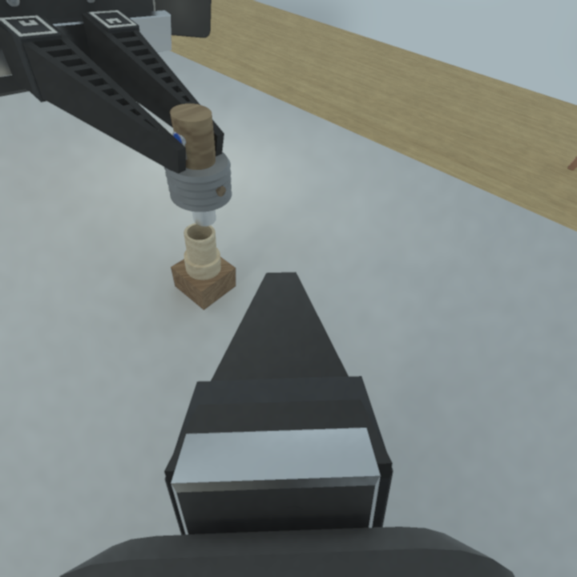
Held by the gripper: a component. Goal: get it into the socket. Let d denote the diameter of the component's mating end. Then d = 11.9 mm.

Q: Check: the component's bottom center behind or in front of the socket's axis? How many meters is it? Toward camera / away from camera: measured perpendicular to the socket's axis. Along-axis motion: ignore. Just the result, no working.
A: 0.0002 m behind
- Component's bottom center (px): (204, 219)
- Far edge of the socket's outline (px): (198, 224)
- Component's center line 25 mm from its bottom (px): (199, 177)
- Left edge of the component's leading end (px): (193, 220)
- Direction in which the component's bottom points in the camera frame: [-0.10, 0.62, 0.77]
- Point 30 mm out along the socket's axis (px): (194, 183)
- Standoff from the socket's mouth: 0.0081 m
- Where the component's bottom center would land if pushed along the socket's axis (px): (205, 231)
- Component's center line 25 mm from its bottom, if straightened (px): (200, 177)
